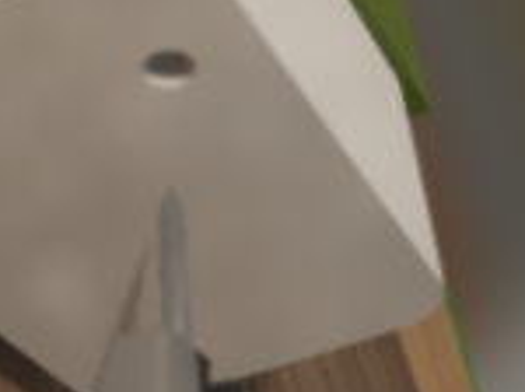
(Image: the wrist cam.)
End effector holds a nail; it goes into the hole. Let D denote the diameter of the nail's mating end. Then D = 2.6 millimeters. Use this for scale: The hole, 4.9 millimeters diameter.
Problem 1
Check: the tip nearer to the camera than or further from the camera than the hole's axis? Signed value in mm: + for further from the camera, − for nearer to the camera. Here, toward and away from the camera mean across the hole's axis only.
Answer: +13.9
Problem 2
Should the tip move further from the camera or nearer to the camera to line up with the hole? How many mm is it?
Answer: nearer, 13.9 mm
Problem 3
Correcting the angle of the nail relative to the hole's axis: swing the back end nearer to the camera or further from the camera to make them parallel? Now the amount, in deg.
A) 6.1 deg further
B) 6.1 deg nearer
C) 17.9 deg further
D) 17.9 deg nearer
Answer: A
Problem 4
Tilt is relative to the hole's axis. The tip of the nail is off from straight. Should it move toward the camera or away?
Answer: toward
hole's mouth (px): [169, 68]
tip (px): [170, 186]
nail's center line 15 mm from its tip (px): [175, 307]
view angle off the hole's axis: 47.1 deg
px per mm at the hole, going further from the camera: 7.5
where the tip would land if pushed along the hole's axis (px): [169, 164]
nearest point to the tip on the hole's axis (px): [170, 91]
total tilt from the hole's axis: 6.1 deg
